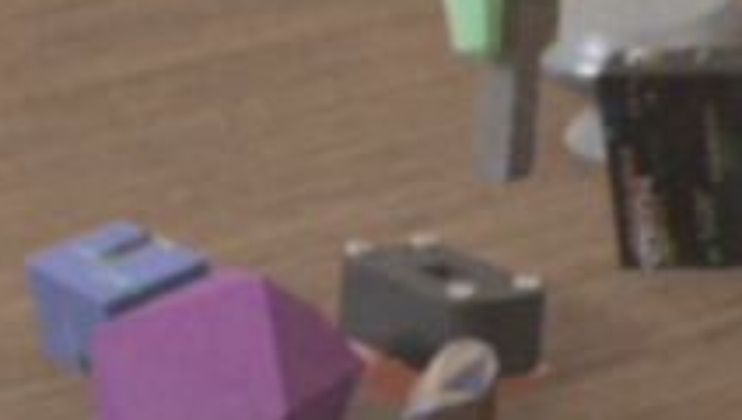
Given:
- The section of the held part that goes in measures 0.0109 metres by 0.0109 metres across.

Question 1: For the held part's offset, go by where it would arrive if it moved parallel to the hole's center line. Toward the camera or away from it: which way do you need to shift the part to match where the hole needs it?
Toward
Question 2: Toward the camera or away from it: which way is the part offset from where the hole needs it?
Away
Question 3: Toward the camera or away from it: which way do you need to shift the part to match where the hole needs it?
Toward
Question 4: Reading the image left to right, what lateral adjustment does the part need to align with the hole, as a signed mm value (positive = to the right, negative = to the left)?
-11.8 mm
